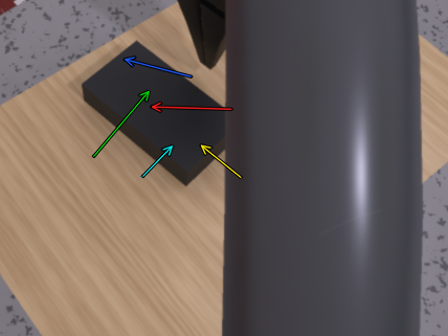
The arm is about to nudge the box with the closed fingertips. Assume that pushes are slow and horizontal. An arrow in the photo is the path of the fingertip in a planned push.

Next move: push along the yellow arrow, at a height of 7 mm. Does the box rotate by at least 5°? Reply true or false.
false
